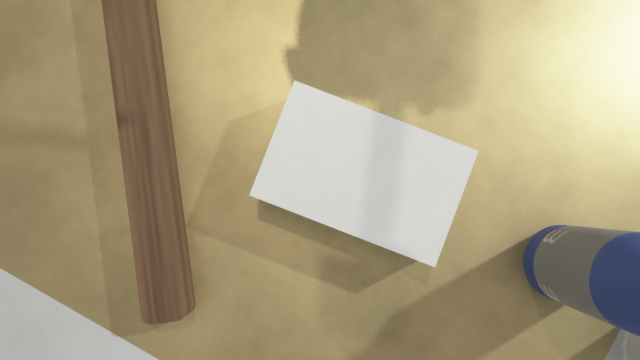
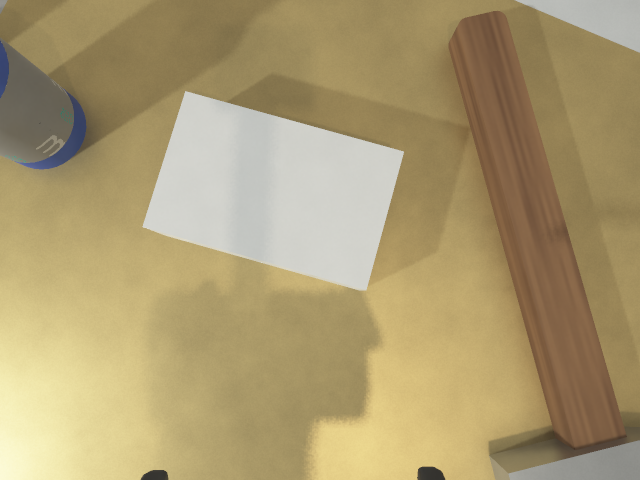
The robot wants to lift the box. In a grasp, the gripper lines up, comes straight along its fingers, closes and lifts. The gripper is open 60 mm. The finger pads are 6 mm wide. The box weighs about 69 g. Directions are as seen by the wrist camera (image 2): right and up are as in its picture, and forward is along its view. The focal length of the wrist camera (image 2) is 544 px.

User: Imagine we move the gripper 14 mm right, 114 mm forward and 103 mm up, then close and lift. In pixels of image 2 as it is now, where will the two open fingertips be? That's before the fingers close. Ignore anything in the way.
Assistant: [270, 137] and [403, 136]

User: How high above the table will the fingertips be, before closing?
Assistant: 49 mm

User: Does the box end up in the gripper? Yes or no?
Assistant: No
